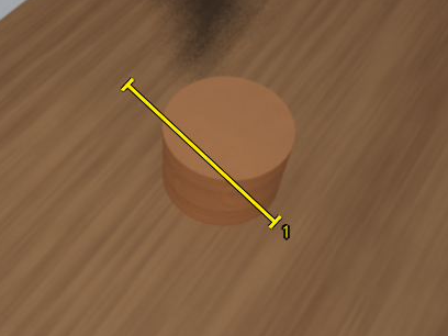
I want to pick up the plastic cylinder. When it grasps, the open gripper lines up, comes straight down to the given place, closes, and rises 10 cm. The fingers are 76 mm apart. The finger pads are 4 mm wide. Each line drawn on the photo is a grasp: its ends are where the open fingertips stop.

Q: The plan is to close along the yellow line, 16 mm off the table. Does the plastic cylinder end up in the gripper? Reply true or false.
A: true
